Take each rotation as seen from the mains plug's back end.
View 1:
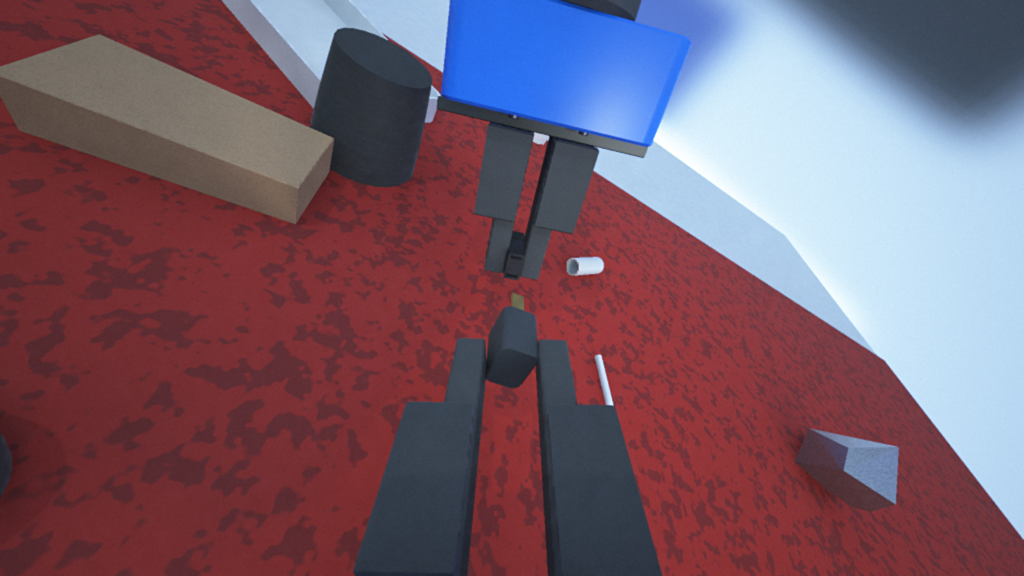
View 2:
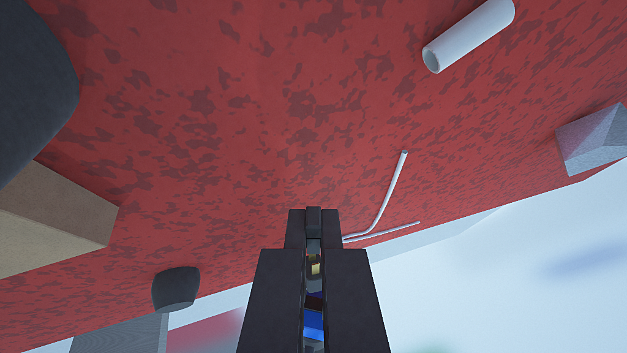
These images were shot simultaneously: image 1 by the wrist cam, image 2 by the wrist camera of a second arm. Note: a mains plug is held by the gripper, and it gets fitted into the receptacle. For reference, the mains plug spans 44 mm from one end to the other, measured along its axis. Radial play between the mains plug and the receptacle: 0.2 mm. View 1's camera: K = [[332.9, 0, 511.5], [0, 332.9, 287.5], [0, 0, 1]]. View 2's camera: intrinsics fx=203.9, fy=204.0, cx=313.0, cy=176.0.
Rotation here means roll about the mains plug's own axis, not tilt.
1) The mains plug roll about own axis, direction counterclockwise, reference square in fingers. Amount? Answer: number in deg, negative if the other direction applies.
-24
